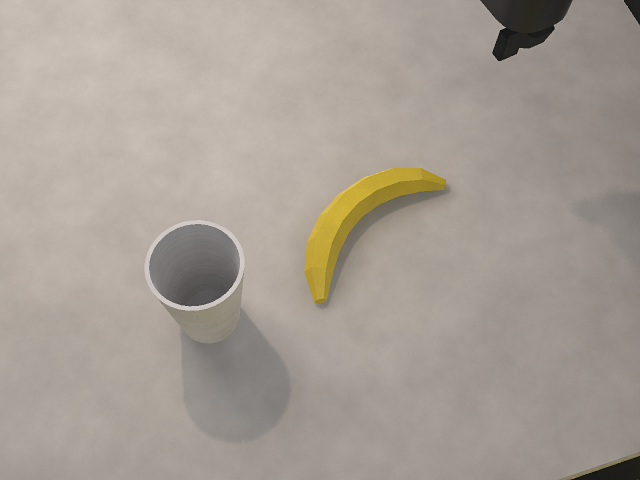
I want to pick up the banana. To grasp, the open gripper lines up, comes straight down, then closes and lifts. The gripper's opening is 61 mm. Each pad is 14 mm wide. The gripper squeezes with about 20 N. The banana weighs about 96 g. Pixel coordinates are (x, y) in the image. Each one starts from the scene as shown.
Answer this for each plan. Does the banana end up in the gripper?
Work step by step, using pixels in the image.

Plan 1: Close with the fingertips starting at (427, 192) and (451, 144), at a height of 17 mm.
Way in: clear.
The fingers overlap it by 4 mm from their tips.
They only catch its edge, so the first finger pushes it aside.
Answer: No.

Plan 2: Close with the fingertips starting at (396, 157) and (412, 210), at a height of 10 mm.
Way in: clear.
The fingers overlap it by 16 mm from their tips.
Width at the pads: 29 mm
Once gripped, the pads press on it about 5° from head-on.
Weight: about 96 g
Center of mass: (358, 213), 57 mm horizontally from the middle of where it's gripped
The pads can hold that.
Answer: Yes.

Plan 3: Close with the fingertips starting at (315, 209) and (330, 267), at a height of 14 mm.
Way in: a finger hits the banana at (326, 265).
Answer: No.
